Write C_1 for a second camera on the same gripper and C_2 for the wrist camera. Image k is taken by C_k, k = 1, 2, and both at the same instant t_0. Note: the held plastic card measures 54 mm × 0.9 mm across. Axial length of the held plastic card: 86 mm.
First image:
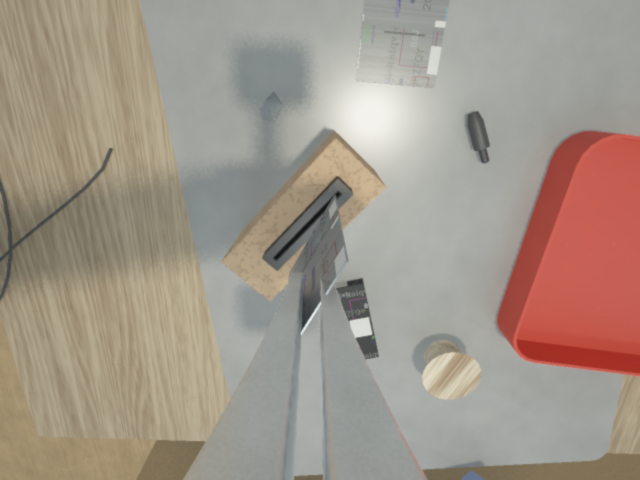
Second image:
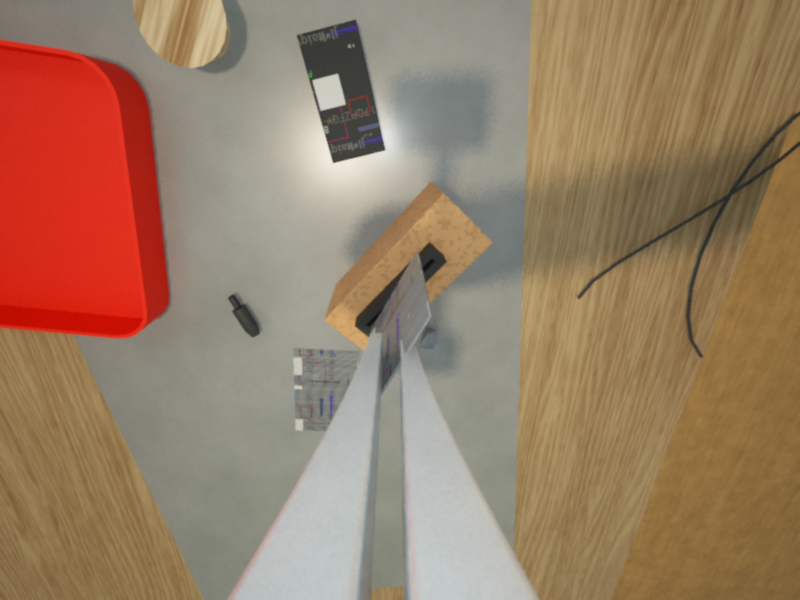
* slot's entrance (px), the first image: (306, 227)
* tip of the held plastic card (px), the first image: (311, 235)
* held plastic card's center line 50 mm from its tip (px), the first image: (310, 275)
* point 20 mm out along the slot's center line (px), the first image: (304, 239)
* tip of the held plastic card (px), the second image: (393, 291)
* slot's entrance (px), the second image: (399, 294)
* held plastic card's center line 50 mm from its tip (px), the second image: (393, 331)
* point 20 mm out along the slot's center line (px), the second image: (400, 308)
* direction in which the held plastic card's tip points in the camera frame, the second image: [-0.01, -0.37, 0.93]
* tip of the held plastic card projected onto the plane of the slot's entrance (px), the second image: (393, 289)
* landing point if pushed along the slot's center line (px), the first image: (312, 233)
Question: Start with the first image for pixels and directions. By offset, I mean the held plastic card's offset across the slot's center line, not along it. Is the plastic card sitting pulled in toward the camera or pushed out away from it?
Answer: Pushed out away from the camera, 2.9 mm.
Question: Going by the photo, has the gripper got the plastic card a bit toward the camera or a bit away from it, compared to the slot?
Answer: A bit away from the camera, 2.9 mm.
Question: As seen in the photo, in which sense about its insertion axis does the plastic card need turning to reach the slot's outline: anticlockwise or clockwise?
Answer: clockwise
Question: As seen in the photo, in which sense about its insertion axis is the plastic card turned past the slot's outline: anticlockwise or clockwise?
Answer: anticlockwise
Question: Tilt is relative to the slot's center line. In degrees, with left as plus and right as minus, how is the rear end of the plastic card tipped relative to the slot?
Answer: -2°
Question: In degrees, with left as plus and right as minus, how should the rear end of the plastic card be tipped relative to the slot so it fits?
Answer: +2°
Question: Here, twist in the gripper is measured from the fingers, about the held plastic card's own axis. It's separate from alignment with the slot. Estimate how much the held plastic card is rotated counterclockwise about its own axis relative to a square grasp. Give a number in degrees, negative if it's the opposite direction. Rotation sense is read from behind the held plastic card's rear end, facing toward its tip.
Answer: -29
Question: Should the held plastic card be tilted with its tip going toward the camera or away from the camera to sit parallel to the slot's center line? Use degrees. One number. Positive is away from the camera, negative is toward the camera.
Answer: 1
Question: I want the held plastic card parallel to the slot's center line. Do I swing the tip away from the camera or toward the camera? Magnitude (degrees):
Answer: away, 1°
